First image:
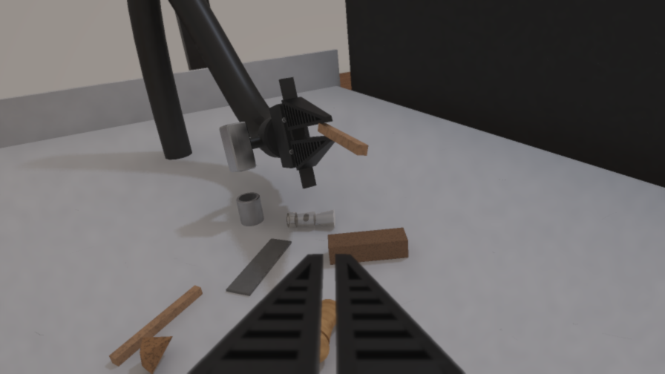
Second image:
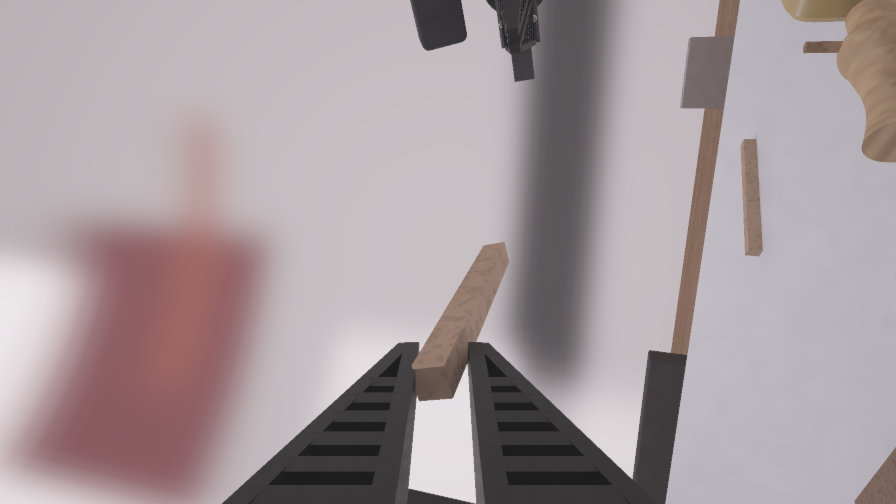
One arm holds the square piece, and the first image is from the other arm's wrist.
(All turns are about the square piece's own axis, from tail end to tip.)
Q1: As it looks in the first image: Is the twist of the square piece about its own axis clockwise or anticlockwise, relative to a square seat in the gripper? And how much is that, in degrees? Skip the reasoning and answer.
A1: 15 degrees clockwise

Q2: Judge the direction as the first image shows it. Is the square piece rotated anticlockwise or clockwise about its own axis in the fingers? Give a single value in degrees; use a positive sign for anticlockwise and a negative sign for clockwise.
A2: -15

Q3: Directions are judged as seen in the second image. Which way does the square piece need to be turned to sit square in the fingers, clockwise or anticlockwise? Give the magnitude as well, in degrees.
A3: 15 degrees clockwise

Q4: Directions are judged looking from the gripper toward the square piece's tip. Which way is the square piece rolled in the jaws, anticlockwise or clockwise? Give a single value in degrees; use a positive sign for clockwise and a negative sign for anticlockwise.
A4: -15
